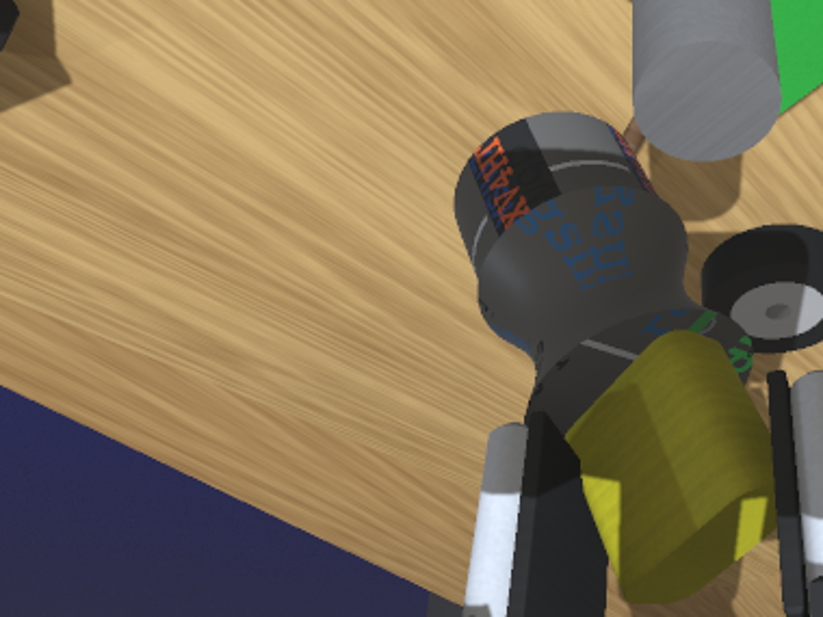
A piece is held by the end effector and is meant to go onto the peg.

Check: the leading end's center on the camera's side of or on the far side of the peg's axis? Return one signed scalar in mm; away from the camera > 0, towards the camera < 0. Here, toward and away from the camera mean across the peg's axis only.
+11.0
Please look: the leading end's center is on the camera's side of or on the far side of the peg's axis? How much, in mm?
11.0 mm to the far side
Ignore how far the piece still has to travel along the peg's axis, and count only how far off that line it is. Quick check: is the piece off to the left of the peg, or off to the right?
It's off to the left.
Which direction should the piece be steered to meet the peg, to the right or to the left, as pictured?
It should be steered to the right.
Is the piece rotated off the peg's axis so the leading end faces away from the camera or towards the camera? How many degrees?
6.7 degrees away
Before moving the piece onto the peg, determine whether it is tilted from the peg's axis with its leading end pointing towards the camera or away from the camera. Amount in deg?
6.7 degrees away
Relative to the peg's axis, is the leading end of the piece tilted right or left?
left
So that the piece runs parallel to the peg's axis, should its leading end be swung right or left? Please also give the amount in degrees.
19.9 degrees right
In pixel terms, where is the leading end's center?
(548, 195)
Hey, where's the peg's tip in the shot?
(707, 106)
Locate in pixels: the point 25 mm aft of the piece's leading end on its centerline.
(599, 304)
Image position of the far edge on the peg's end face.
(701, 161)
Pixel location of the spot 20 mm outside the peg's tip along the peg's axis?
(713, 204)
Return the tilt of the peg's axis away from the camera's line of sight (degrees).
41.6
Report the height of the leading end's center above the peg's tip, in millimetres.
8.4
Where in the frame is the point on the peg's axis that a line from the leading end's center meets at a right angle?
(709, 145)
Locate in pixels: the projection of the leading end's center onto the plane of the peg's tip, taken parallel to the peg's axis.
(550, 156)
